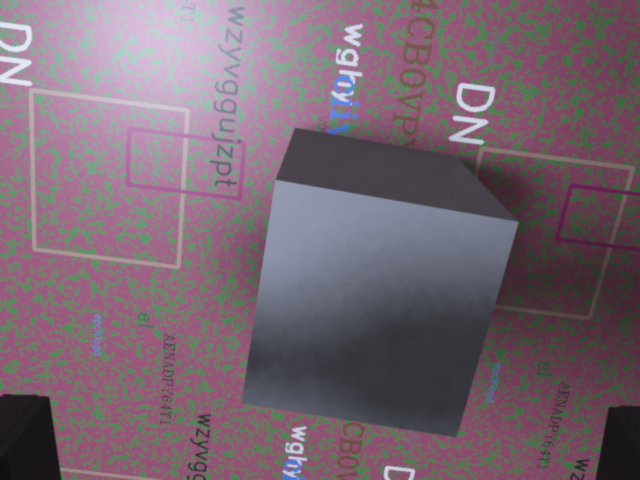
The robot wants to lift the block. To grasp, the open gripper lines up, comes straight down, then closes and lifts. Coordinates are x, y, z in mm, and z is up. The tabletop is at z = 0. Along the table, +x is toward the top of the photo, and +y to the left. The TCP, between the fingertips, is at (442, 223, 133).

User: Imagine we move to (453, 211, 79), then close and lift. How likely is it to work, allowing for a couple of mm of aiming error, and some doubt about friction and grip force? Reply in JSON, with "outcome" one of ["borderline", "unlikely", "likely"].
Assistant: {"outcome": "likely"}

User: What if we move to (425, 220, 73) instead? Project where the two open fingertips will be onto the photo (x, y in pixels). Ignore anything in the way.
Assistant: (162, 358) and (518, 364)

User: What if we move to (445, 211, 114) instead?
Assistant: (146, 374) and (623, 383)
